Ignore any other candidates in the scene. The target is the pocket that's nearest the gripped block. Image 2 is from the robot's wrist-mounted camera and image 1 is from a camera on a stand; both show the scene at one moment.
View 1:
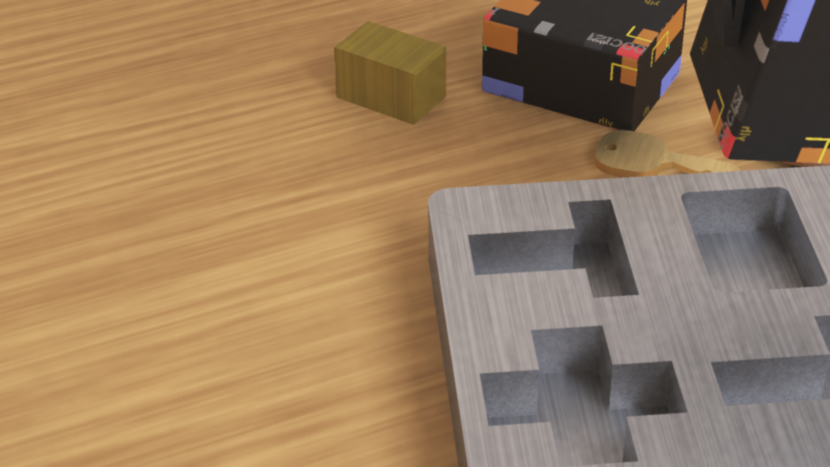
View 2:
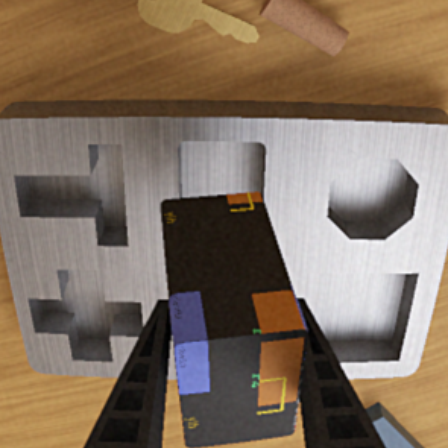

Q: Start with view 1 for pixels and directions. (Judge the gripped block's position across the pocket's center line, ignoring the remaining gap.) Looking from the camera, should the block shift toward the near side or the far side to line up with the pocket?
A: Near side

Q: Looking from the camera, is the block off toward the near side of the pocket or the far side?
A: Far side

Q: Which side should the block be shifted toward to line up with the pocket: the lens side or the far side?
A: the lens side

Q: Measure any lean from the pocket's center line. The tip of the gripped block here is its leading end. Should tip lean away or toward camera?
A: toward

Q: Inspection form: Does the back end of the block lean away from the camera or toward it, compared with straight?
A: The back end leans 5° toward the camera.

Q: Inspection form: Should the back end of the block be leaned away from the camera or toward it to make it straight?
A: The back end should be leaned 5° away from the camera.

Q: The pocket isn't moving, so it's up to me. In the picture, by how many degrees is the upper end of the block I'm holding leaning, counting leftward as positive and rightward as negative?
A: -10°

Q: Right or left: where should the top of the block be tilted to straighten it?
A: left

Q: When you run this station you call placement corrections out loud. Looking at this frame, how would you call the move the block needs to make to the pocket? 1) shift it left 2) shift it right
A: 2

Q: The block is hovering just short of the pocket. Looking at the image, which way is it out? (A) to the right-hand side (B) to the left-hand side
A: B

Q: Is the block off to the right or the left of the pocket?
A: It's off to the left.
